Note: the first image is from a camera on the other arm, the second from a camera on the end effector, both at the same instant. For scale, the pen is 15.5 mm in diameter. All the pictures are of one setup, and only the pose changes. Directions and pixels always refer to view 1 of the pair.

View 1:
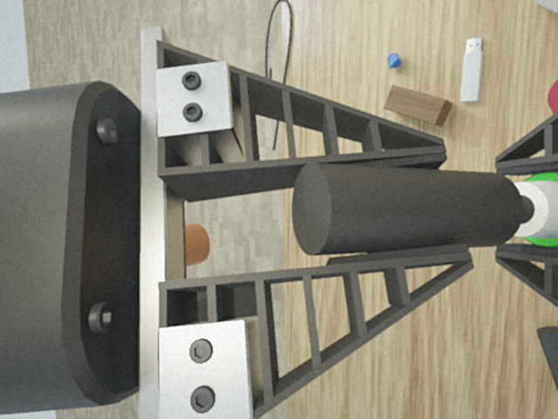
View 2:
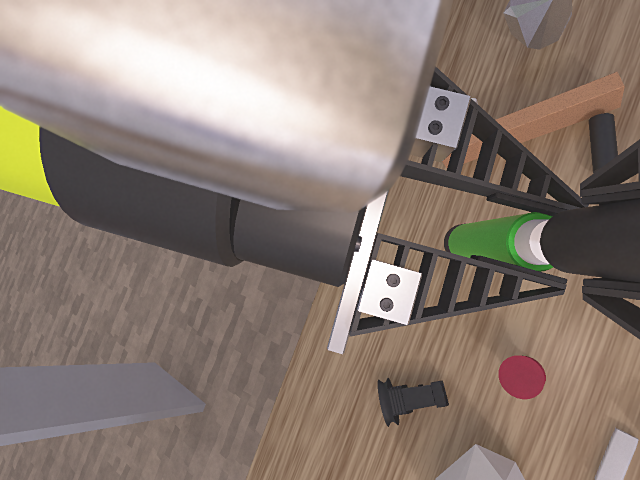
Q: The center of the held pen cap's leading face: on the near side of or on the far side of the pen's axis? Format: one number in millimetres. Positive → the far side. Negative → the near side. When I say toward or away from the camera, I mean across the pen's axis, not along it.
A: 0.0
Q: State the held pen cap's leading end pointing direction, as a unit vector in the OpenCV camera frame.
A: [0.94, 0.00, 0.35]

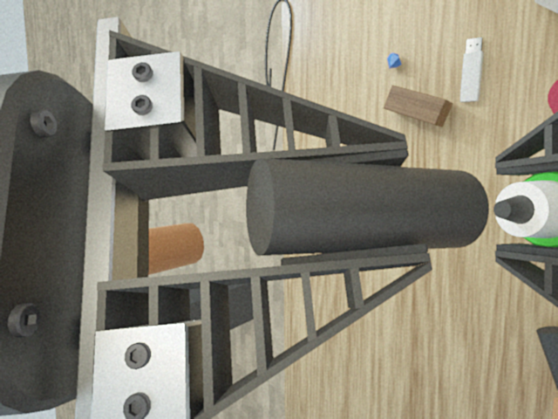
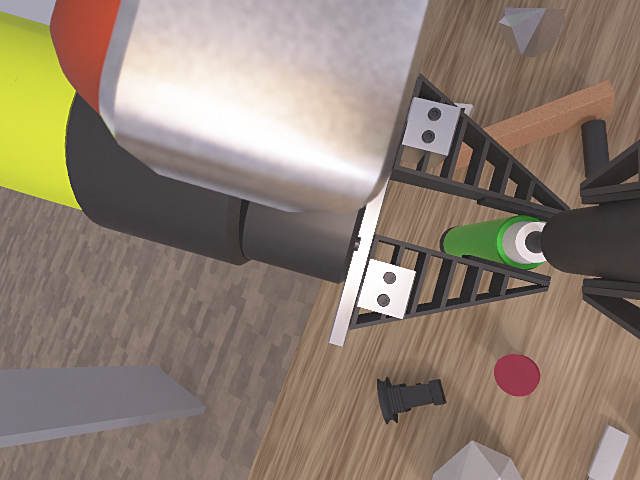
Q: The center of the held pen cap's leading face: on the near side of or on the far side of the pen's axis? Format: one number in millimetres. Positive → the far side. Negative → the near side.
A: 0.0
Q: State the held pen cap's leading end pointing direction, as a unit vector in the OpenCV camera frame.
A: [0.94, 0.01, 0.34]

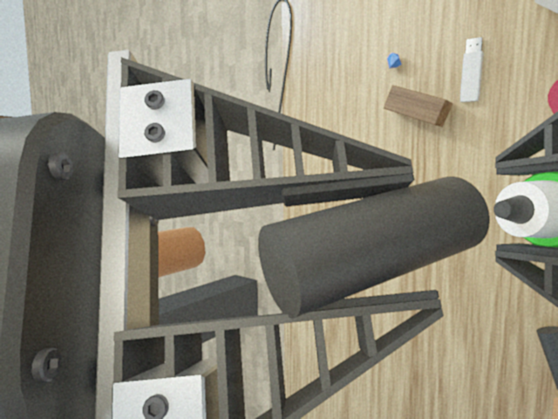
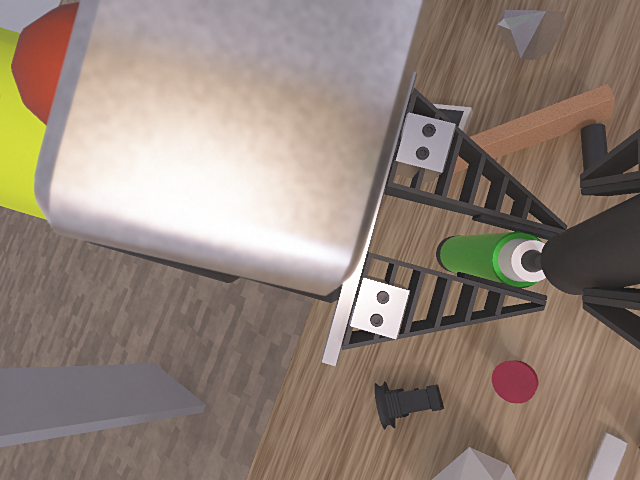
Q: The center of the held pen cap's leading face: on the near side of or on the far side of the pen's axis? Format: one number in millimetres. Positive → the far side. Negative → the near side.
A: 2.3
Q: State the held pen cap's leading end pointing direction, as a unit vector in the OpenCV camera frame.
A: [0.89, -0.23, 0.38]
